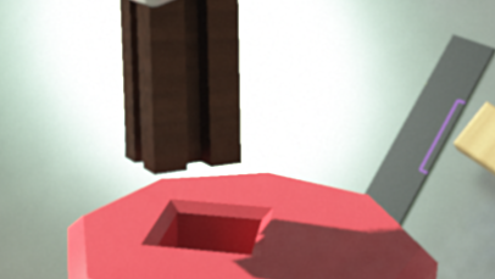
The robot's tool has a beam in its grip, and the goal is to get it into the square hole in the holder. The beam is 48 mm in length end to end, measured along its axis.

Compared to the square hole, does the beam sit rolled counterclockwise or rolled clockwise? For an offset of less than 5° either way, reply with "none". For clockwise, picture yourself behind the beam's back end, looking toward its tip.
Counterclockwise

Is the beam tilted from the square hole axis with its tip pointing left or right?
Right

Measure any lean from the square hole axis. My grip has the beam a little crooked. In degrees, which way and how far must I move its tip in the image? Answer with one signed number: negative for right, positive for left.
2°

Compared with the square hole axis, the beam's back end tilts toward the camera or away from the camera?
Away

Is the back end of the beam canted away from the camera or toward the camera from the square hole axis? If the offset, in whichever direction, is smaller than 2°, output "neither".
Away

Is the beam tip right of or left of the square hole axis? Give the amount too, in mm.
Left, 3.4 mm

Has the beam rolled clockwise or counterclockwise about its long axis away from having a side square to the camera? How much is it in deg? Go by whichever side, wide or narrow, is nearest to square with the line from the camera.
Counterclockwise, 21°

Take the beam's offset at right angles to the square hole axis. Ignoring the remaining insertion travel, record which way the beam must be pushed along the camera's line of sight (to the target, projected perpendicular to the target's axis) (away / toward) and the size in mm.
Away, 0.9 mm

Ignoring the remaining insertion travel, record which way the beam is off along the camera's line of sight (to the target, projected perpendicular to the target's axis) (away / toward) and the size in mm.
Toward, 0.9 mm
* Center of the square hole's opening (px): (211, 225)
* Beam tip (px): (182, 160)
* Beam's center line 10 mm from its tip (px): (179, 70)
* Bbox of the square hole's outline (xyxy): [153, 203, 262, 250]
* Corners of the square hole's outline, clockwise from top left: (177, 203), (262, 210), (250, 250), (153, 241)
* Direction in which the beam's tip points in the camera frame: [0.02, 0.99, 0.12]
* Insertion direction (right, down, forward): [-0.03, 0.97, 0.24]
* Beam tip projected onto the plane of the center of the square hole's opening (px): (181, 228)
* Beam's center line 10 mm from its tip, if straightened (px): (182, 72)
